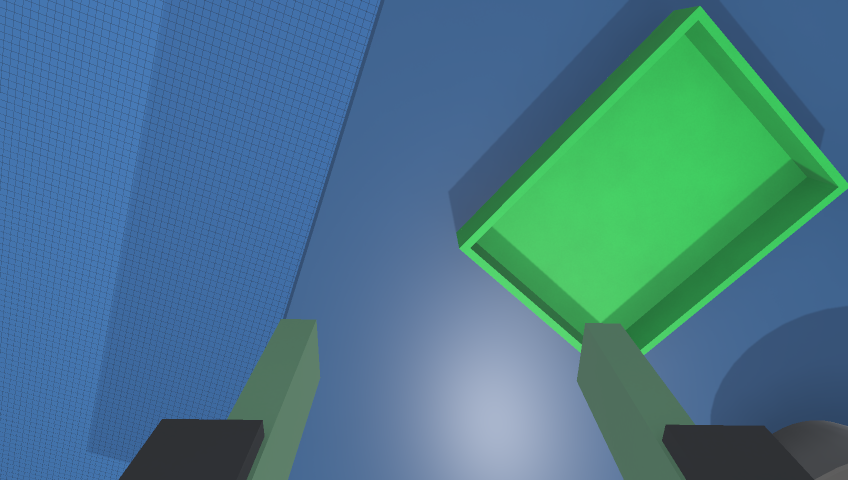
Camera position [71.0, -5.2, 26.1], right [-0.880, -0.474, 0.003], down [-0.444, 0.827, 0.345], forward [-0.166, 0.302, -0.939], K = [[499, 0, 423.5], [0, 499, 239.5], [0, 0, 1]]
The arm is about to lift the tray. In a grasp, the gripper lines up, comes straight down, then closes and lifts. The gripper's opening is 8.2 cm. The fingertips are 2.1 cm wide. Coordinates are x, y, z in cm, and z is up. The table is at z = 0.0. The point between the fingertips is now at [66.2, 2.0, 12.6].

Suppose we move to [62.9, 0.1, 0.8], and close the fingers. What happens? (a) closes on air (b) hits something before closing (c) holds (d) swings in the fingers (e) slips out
c

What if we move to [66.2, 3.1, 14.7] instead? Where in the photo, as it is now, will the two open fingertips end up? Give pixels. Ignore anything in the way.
[287, 420] and [579, 424]

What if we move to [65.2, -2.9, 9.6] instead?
[418, 204] and [657, 208]
